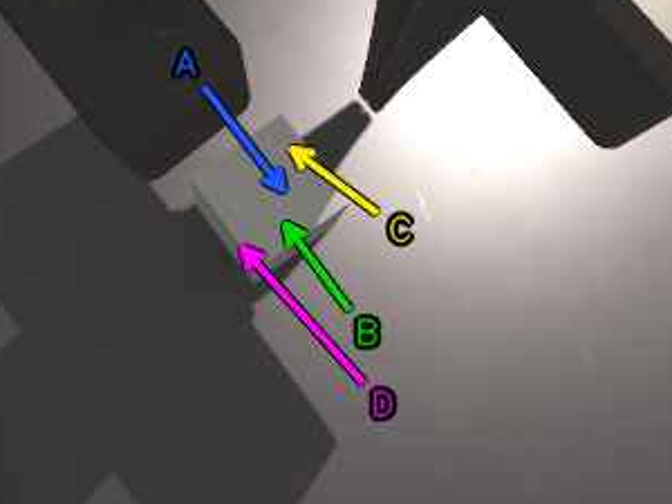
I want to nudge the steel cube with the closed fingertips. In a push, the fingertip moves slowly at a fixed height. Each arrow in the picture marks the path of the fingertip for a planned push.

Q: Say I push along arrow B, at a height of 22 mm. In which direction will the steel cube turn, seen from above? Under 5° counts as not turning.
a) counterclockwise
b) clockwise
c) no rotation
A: c
